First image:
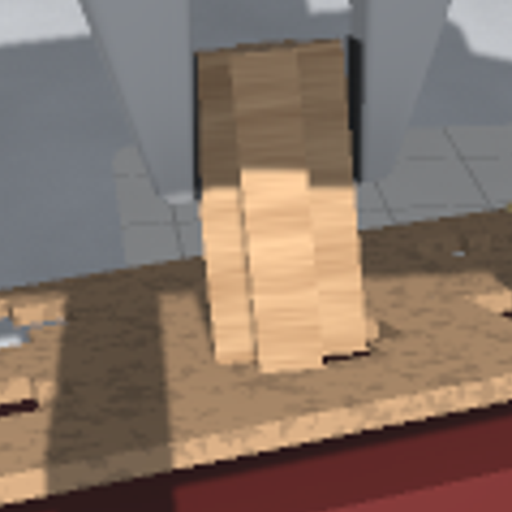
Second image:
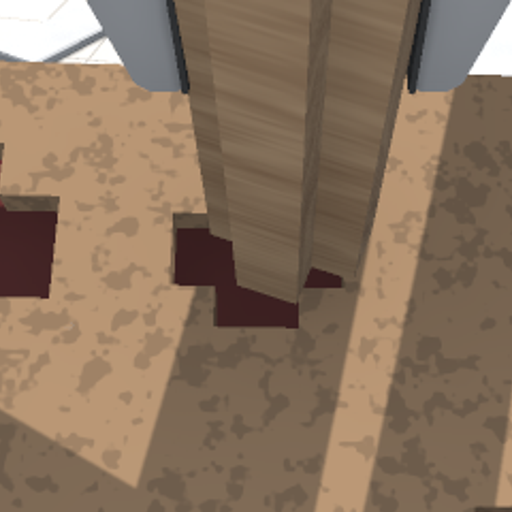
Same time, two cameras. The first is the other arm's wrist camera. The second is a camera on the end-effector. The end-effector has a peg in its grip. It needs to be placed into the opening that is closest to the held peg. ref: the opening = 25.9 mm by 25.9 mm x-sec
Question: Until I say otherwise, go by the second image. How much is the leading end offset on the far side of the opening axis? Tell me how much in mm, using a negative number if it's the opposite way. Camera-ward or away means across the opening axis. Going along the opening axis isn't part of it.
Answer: 3.0

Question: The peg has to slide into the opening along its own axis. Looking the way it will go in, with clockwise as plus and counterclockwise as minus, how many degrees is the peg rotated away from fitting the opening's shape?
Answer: +19°

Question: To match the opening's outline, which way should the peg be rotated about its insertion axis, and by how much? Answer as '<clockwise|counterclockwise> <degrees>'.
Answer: counterclockwise 19

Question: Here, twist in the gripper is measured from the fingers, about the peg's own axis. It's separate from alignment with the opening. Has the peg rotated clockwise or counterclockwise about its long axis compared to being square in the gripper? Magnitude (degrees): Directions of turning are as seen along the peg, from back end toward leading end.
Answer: Clockwise, 19 degrees
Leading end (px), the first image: (291, 349)
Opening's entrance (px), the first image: (316, 340)
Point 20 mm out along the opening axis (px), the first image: (305, 213)
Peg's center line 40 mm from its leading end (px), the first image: (267, 87)
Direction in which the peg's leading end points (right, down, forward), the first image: [0.08, 0.95, 0.31]
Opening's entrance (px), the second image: (257, 249)
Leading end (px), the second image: (292, 232)
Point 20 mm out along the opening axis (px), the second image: (251, 140)
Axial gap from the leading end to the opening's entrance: 0.2 mm
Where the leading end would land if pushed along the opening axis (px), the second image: (291, 232)
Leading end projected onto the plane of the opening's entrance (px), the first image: (291, 350)
